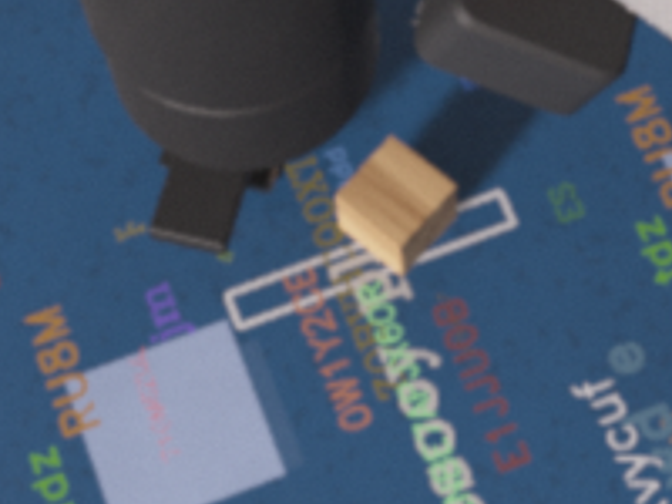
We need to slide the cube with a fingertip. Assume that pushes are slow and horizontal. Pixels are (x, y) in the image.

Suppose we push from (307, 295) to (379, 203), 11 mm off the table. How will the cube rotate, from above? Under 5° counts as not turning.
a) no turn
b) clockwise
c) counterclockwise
b
